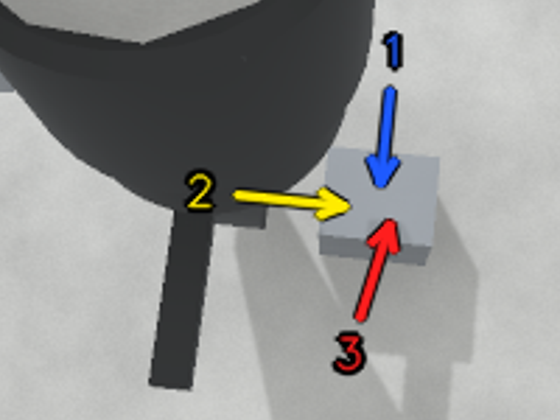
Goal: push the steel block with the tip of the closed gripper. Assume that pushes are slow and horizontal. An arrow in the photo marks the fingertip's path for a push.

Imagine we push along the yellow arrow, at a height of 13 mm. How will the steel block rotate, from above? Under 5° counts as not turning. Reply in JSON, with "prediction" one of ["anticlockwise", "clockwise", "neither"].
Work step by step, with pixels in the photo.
The push goes from (237, 195) to (343, 206).
In the photo, it goes mostly right.
The center of mass is at (378, 207).
The push's line passes through the center of mass.
Pushing right, through the center of mass, slides it with almost no turn.
Answer: {"prediction": "neither"}
